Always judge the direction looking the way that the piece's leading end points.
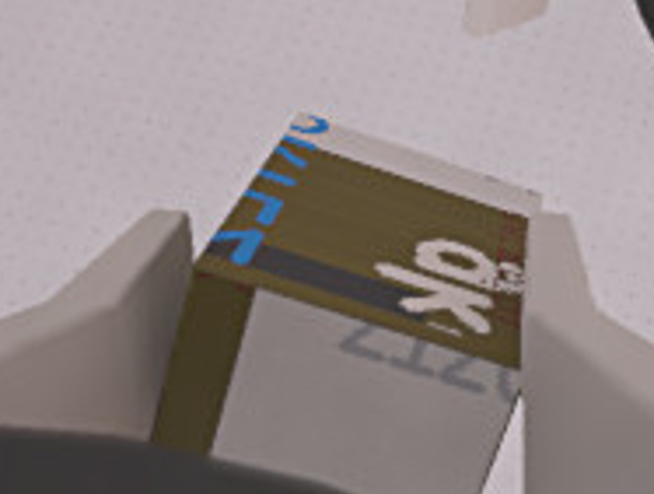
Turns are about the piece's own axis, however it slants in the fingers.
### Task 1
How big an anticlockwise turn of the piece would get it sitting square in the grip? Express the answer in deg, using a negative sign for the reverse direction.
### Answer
+19
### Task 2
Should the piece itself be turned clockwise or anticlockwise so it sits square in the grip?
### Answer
anticlockwise
